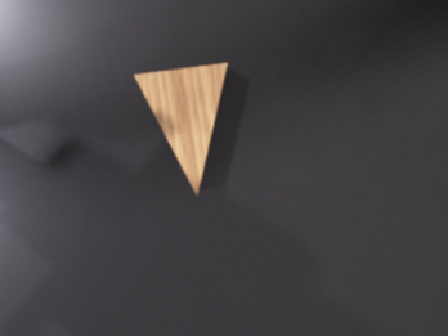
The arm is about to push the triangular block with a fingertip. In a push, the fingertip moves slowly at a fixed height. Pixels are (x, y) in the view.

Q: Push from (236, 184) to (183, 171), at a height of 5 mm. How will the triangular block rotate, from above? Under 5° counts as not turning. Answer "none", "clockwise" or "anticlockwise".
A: clockwise
